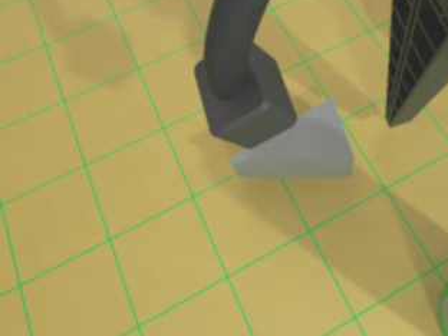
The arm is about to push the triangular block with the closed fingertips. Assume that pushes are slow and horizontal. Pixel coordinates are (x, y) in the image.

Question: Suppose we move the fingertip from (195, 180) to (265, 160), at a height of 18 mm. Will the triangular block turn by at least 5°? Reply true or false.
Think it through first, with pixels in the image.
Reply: In the image, it goes mostly right.
The center of mass is at (307, 148).
The push's line passes through the center of mass.
Pushing right, through the center of mass, slides it with almost no turn.
Answer: false
